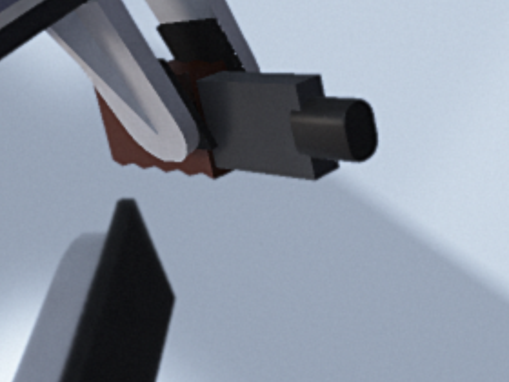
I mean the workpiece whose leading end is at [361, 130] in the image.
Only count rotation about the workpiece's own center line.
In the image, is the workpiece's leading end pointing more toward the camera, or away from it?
Toward

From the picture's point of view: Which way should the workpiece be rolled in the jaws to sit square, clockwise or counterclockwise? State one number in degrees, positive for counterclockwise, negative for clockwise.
18
